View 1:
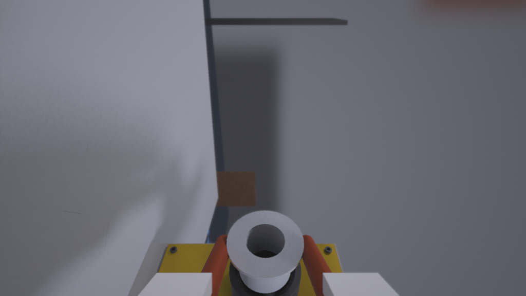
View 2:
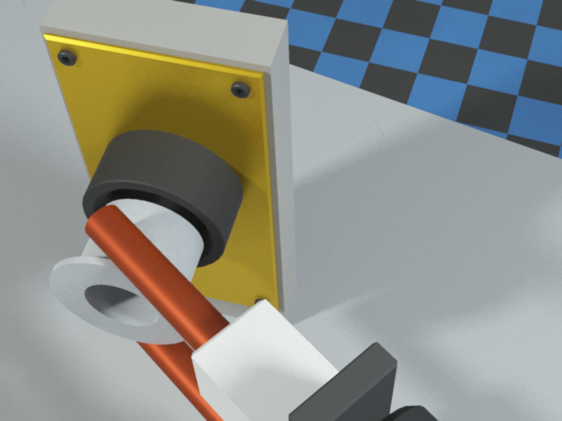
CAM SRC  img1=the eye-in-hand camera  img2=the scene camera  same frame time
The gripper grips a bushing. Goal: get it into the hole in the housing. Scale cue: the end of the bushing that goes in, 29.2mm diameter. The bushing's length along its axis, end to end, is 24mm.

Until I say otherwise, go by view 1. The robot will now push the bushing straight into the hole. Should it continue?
Yes. It's lined up and straight, so guide it straight in.
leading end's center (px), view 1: (264, 266)
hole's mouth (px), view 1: (265, 267)
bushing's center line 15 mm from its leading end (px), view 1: (265, 250)
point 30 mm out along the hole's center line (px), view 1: (265, 233)
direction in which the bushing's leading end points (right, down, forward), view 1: [0.00, 0.84, 0.55]
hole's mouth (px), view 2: (152, 227)
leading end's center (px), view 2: (152, 231)
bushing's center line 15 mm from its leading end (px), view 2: (133, 277)
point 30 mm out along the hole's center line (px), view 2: (113, 322)
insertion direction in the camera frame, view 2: [0.26, -0.80, 0.54]
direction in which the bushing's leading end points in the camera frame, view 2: [0.27, -0.80, 0.54]
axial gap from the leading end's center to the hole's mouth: 1.3 mm
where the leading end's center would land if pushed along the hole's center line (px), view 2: (153, 228)
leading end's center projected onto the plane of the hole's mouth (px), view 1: (264, 267)
